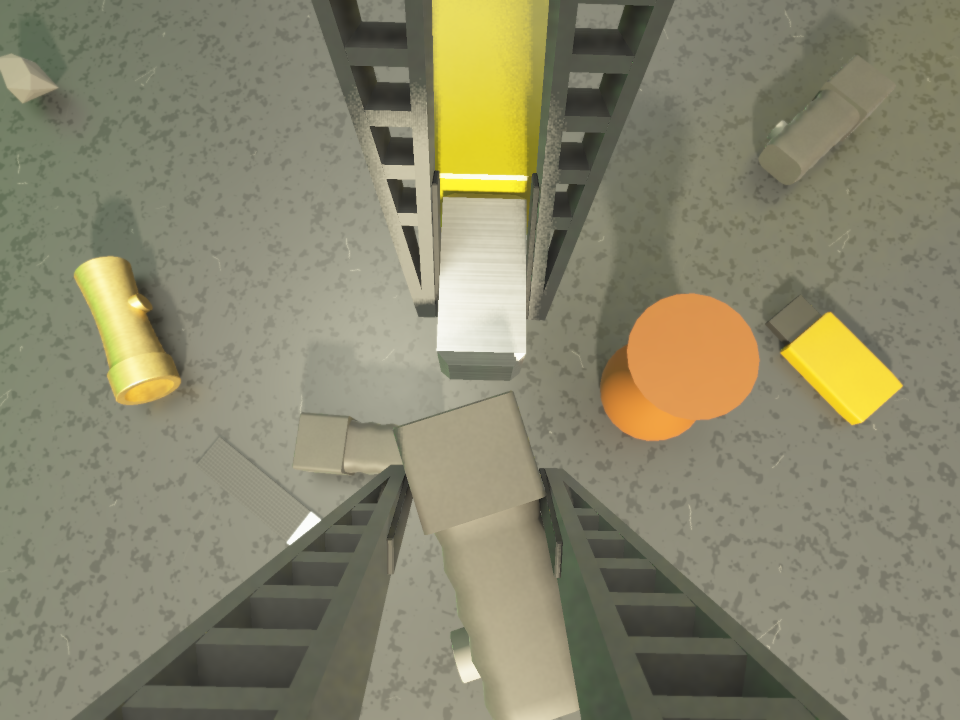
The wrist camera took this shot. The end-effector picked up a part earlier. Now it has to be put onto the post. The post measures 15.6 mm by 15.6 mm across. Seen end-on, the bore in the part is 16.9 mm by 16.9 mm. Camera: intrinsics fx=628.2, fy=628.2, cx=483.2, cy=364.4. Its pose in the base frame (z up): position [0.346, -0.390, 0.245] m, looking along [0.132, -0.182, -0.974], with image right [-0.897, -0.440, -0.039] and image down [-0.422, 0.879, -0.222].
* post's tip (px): [480, 373]
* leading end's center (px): [454, 409]
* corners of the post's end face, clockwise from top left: [448, 364], [513, 366], [509, 380], [450, 379]
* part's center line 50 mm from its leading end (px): [541, 688]
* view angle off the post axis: 76.6°
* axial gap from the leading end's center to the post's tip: 0.77 cm
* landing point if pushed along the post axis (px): [455, 367]
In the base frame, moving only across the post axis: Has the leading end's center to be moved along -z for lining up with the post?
yes
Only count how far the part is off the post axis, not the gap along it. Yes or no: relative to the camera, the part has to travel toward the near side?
No
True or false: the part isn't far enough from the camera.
True
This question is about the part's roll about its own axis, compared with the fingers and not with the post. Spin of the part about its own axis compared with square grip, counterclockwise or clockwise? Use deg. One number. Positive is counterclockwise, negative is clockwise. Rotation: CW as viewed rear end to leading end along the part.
-0.7
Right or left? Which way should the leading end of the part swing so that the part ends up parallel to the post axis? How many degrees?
right, 19.0°
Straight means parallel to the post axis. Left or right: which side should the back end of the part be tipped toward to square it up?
Left
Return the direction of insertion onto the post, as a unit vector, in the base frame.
[0.42, -0.91, -0.02]
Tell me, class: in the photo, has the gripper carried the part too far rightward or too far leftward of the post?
It has carried it too far leftward.
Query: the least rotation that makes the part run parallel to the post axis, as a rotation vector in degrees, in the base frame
[9, 5, -18]
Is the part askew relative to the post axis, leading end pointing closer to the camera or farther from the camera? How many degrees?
closer, 9.2°
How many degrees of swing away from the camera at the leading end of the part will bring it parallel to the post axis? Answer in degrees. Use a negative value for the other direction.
9.2
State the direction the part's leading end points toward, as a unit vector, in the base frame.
[0.68, -0.72, 0.15]
